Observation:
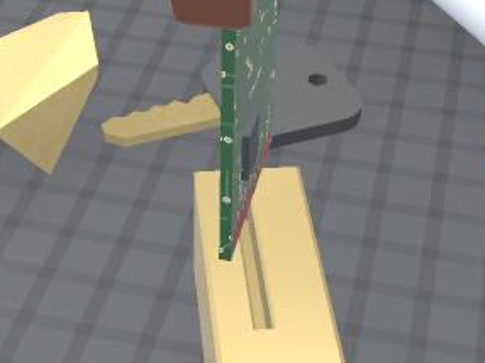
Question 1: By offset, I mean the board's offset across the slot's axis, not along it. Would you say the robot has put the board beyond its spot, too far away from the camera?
Yes

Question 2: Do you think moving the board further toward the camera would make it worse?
No

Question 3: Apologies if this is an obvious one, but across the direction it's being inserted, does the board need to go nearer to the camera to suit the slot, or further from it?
nearer

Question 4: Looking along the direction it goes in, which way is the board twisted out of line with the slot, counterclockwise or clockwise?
It's twisted 19° clockwise out of line.

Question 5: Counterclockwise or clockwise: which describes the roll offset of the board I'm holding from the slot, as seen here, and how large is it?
Clockwise, 19°.

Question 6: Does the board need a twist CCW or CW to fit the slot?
It needs a 19° twist CCW.

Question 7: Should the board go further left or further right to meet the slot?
right

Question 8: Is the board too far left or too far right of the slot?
left

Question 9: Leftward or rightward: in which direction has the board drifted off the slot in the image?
Leftward
